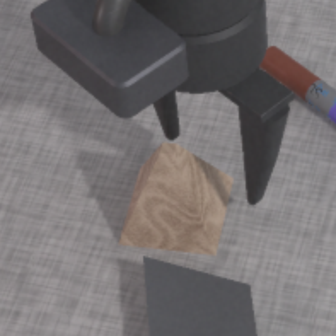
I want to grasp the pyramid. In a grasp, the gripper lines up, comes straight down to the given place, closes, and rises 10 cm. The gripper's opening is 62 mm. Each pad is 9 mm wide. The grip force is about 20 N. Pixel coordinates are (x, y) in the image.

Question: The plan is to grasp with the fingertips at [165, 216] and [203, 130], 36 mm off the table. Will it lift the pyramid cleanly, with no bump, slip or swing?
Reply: Yes
